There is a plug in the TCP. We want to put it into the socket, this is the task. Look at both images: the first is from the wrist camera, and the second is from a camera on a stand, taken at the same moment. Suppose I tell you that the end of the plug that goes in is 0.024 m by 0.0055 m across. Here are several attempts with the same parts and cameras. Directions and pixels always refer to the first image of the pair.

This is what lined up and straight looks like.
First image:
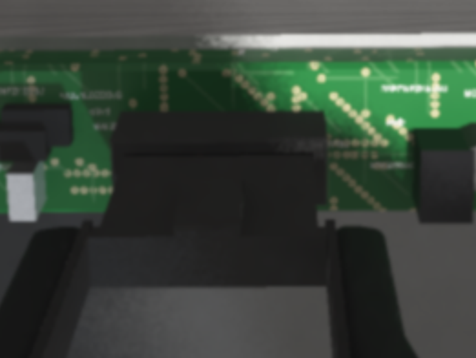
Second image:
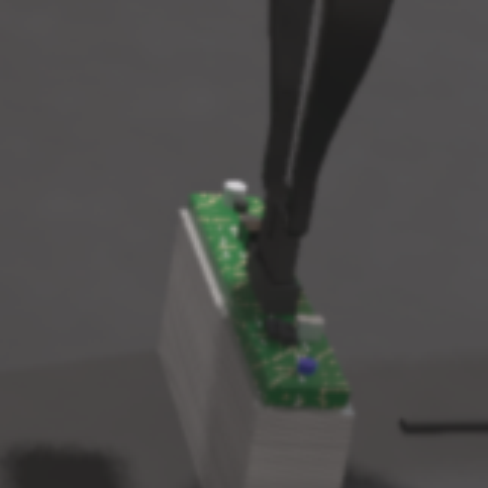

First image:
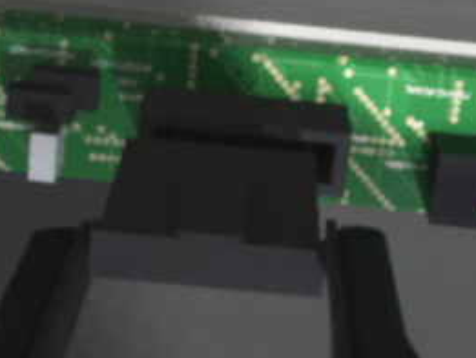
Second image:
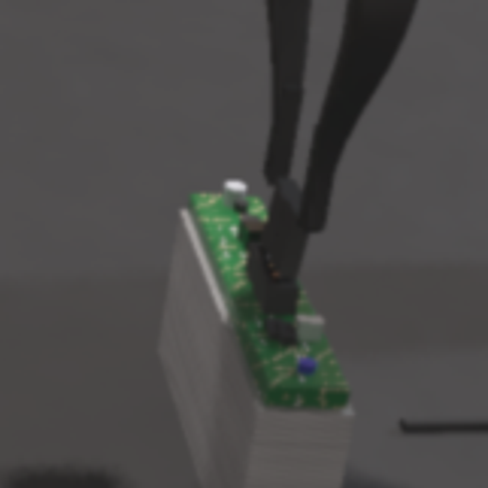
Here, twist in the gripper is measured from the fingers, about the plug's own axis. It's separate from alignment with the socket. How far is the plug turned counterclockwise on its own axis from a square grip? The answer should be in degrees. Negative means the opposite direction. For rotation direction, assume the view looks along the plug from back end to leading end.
-6.1
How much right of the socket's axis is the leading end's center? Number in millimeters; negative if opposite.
-2.8
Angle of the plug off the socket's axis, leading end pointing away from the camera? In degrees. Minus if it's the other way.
-6.0
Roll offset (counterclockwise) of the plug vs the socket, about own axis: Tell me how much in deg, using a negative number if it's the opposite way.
0.4
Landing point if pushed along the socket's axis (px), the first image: [220, 152]

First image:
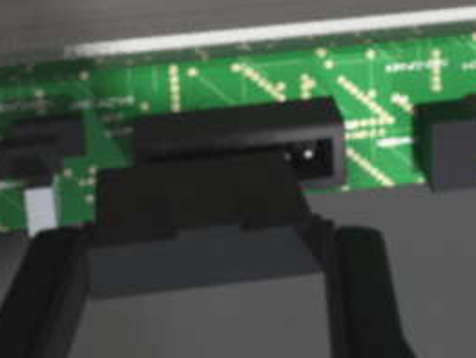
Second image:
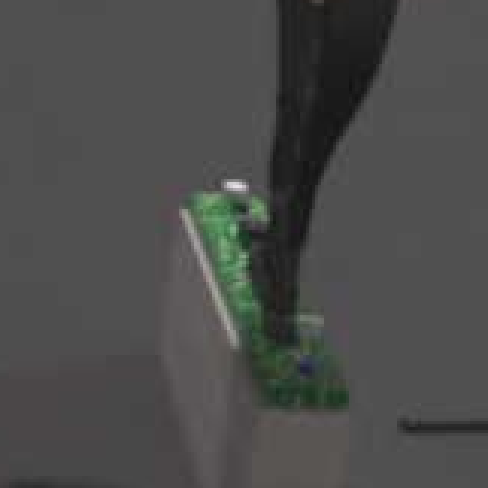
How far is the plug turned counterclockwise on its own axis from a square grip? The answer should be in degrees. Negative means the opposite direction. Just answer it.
0.4
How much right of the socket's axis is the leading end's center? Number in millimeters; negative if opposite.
-6.6
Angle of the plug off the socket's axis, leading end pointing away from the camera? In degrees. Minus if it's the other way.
2.5
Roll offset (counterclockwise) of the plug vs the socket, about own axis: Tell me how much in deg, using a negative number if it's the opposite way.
-2.4
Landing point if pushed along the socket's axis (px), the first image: [191, 173]
